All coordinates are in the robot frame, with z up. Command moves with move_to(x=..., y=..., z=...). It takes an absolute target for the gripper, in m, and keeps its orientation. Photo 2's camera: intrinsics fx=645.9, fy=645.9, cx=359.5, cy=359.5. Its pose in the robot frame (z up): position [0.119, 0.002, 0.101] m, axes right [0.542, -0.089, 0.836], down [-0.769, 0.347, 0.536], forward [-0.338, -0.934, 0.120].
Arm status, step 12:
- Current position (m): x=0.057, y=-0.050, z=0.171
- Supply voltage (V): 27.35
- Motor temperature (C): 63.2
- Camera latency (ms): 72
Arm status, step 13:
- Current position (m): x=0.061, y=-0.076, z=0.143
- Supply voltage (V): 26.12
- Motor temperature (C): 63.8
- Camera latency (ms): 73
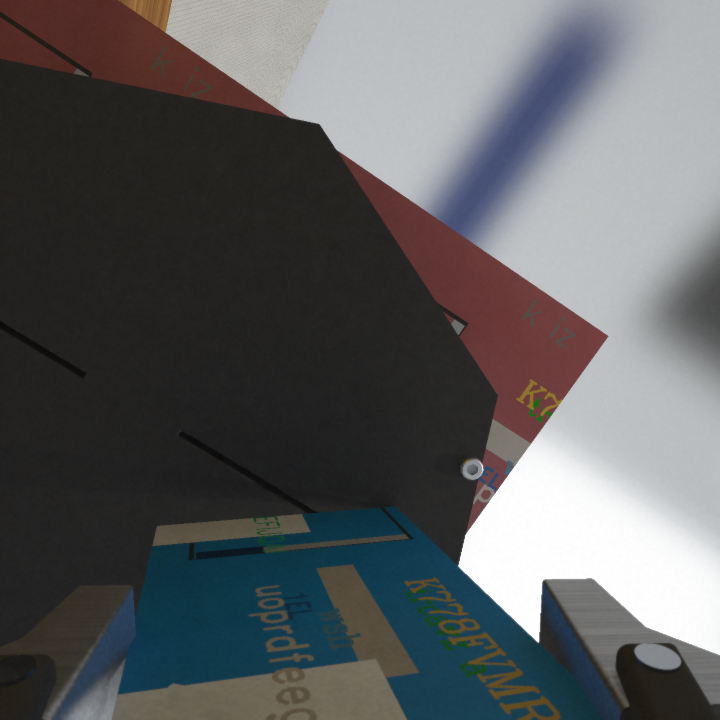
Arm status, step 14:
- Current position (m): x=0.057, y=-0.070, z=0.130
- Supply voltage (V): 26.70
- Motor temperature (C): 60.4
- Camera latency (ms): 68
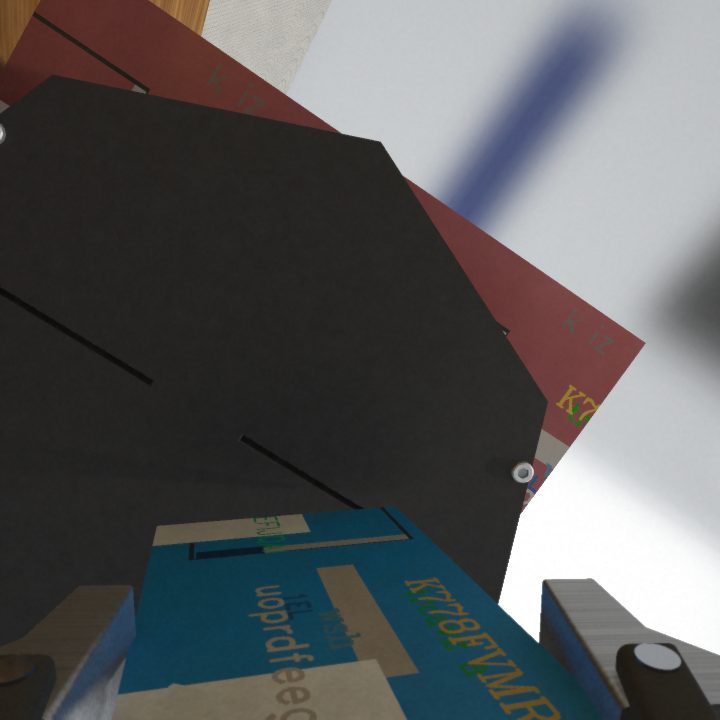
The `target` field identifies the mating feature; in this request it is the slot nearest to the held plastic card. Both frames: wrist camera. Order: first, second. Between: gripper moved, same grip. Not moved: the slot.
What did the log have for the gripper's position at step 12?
x=0.057, y=-0.050, z=0.171
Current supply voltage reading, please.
26.70 V
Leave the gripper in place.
move_to(x=0.057, y=-0.070, z=0.130)
